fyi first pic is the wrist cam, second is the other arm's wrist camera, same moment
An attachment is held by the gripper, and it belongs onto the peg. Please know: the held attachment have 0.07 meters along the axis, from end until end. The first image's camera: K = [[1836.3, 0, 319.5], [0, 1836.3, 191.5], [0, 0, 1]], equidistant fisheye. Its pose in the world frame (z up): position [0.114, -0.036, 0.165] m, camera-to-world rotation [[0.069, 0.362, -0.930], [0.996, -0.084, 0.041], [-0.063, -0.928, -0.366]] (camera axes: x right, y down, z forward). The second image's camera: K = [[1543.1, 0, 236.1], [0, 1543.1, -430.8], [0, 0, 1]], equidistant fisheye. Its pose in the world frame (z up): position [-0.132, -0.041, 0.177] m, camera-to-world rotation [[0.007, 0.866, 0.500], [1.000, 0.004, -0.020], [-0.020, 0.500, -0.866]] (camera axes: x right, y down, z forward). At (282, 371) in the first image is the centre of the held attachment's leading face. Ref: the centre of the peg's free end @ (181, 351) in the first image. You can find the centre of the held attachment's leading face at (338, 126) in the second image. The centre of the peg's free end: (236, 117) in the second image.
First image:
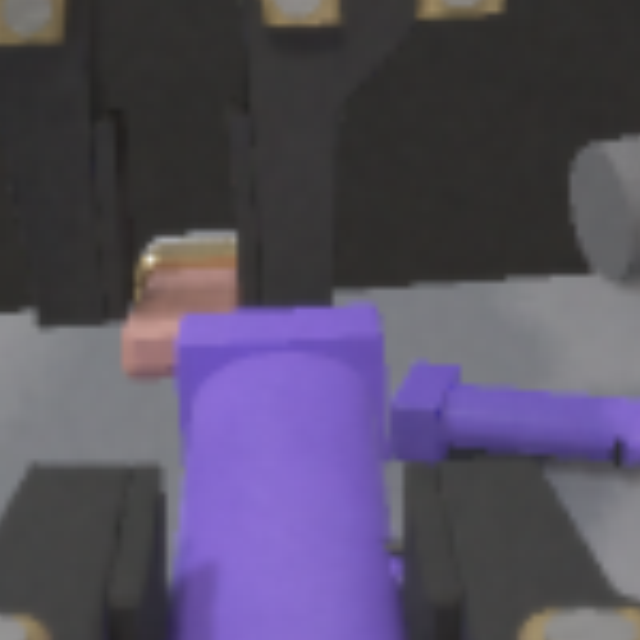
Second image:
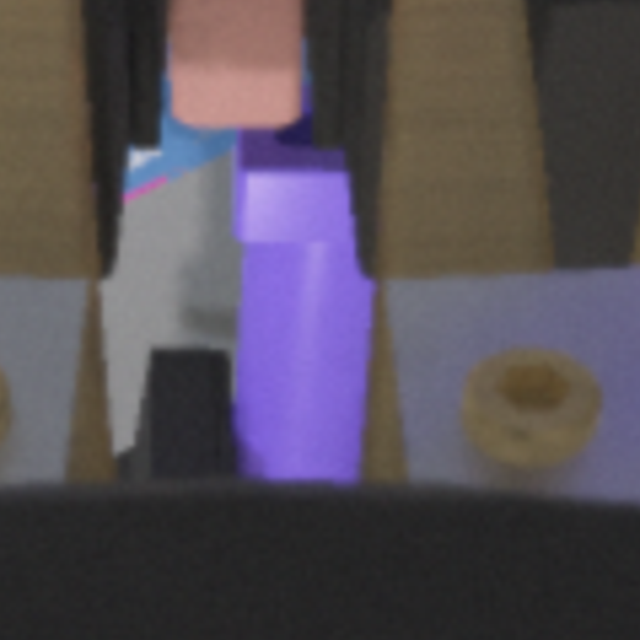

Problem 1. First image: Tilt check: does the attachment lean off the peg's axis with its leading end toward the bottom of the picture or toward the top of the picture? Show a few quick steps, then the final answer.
Leading end at (282, 371)
30 mm back along its center line: (284, 513)
If it were straight, that would be at (293, 431)
The difference has a component of 83.4 px toward the bottom of the picture
At about 13.7 px/mm, that's 83.4 / 13.7 = 6.1 mm
Its back end leans asin(6.1 / 30) = 12° that way, so its leading end points toward the top of the picture
Answer: Up

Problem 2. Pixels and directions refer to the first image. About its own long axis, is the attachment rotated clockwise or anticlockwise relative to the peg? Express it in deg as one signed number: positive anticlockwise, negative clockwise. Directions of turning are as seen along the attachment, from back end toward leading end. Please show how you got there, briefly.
Across its leading end, its midline runs from (184, 377) to (381, 366)
Matched to the peg, that would run from (184, 377) to (381, 365)
So it's rolled about 0°
Answer: 0

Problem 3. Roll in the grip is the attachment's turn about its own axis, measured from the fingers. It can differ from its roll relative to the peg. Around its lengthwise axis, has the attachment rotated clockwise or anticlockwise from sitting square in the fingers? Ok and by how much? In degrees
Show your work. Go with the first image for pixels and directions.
Across its leading end, its midline runs from (184, 377) to (381, 366)
Square in the fingers, that would run from (183, 372) to (381, 370)
So it's rolled about 3° anticlockwise
Answer: Anticlockwise, 3°

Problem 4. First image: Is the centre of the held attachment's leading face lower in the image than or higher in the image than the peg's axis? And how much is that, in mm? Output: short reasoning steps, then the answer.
Leading end at (282, 371), peg at (181, 351)
Gap along the axis ≈ 2.3 mm
Pushed straight on, it lands at (282, 368)
Its miss has a component of 17.5 px toward the bottom of the picture
Scale that way ≈ 11.21 px/mm
Offset = 17.5 / 11.21 = 1.6 mm
Answer: Lower, 1.6 mm

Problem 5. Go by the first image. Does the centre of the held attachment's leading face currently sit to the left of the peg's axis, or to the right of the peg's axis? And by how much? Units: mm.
Right, 8.8 mm

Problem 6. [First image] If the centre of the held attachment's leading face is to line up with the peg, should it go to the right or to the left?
Left
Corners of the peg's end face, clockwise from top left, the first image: (134, 339), (227, 333), (229, 362), (136, 368)
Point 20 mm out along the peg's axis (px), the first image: (174, 384)
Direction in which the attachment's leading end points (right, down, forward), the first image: [-0.02, -0.25, 0.97]
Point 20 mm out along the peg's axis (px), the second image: (236, 301)
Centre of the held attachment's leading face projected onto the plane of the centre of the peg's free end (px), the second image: (339, 103)
